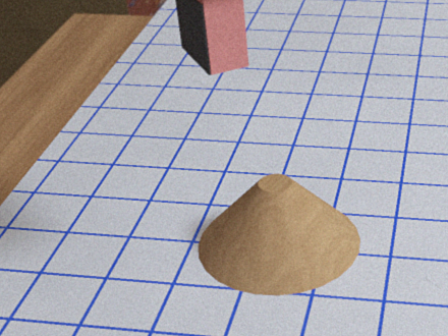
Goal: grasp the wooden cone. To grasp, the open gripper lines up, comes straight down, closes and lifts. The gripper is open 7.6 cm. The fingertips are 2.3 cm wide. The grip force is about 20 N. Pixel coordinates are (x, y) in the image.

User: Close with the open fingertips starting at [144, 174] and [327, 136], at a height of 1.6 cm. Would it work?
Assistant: No
